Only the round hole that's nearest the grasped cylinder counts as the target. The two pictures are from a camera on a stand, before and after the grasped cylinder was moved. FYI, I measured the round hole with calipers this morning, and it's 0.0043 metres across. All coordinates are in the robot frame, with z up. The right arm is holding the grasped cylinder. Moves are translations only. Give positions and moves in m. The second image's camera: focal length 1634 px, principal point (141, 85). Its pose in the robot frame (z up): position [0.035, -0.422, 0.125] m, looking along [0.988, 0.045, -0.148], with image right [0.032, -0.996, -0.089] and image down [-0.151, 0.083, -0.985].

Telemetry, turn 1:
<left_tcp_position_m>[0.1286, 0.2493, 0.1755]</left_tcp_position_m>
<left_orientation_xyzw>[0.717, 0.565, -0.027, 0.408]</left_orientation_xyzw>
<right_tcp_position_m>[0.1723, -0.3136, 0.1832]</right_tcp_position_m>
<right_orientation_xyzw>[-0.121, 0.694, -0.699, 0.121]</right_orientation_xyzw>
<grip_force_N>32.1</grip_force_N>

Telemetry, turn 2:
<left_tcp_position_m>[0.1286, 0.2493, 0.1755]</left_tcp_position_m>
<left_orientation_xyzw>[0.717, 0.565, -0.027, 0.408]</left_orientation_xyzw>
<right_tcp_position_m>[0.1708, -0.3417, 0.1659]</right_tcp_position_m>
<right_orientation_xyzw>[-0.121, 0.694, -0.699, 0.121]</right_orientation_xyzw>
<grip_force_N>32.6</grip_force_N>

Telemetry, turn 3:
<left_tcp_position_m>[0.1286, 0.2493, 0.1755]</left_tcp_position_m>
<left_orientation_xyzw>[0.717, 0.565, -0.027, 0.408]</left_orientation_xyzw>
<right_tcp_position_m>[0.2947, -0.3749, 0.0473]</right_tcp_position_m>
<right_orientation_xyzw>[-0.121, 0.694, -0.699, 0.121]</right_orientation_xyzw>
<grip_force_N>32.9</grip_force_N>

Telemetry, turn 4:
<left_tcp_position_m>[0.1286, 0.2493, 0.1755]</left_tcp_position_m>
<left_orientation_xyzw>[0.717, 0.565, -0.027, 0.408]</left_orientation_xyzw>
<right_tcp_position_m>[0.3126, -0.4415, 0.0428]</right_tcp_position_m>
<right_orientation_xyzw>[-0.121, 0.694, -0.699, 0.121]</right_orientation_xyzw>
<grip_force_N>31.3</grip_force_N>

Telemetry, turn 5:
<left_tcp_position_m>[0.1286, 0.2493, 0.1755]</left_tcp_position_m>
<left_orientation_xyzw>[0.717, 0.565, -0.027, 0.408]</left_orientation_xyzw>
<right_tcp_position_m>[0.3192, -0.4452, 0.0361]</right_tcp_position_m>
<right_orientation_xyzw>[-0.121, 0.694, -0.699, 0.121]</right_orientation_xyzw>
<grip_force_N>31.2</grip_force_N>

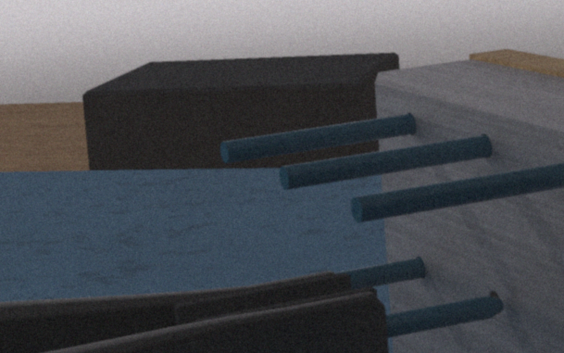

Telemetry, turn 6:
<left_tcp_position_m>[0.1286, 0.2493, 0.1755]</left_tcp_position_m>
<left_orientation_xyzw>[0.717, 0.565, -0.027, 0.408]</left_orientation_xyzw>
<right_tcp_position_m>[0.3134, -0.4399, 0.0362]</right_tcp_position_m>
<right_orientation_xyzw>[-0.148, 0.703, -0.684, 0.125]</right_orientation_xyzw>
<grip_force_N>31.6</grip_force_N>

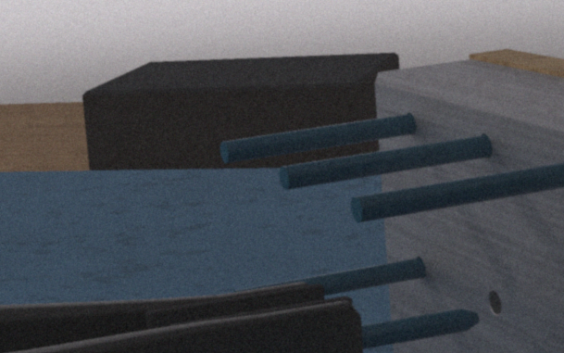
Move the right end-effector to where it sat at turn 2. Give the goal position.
[0.1708, -0.3417, 0.1659]
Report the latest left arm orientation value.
[0.717, 0.565, -0.027, 0.408]
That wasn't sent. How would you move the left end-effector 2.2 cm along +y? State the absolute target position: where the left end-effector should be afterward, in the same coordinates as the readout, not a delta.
[0.1286, 0.2713, 0.1755]
